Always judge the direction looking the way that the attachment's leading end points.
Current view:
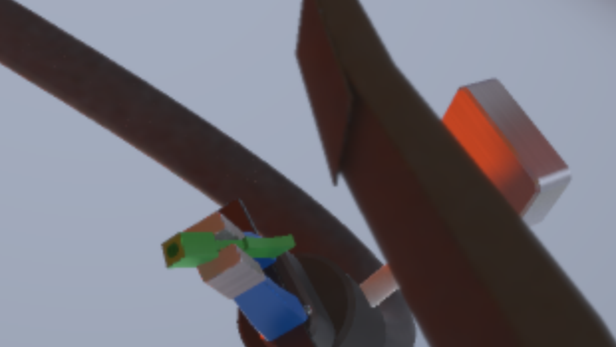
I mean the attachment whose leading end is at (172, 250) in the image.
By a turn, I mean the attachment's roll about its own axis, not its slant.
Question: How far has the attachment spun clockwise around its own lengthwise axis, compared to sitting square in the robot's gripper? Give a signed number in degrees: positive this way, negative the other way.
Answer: -15
